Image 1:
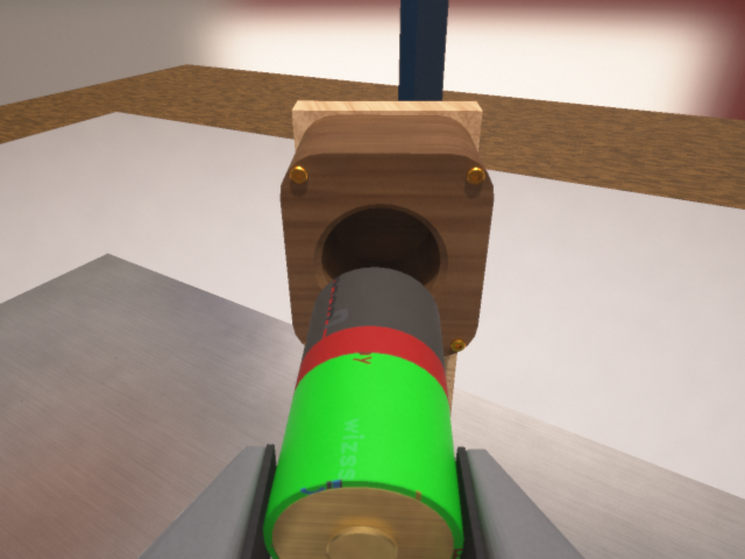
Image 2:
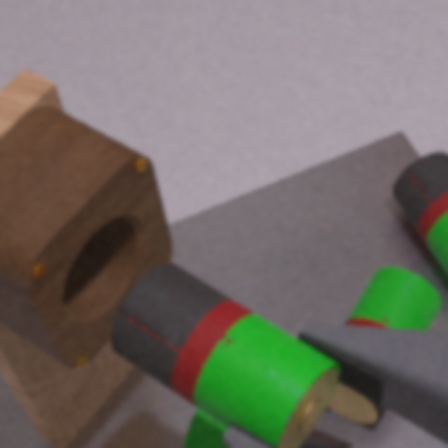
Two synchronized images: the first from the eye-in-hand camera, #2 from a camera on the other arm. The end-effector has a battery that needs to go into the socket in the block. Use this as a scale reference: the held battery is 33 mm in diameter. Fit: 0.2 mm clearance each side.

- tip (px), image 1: [375, 320]
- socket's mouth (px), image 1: [380, 266]
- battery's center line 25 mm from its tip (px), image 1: [371, 389]
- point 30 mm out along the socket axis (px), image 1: [379, 331]
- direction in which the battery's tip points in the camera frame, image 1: [0.04, -0.54, 0.84]
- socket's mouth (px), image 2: [105, 269]
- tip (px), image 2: [146, 308]
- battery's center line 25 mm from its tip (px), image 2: [210, 349]
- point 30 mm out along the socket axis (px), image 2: [182, 315]
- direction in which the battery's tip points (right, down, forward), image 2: [-0.81, -0.49, 0.32]
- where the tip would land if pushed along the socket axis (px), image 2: [107, 285]
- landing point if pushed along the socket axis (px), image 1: [376, 288]

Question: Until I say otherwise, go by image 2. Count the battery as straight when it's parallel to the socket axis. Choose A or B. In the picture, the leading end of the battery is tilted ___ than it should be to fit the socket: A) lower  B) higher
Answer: B

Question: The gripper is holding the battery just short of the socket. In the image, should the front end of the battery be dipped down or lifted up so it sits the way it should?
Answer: down

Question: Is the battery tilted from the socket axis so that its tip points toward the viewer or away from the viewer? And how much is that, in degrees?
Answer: 1° toward

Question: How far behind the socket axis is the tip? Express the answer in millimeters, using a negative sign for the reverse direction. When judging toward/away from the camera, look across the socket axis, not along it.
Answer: 6

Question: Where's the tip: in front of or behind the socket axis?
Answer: behind
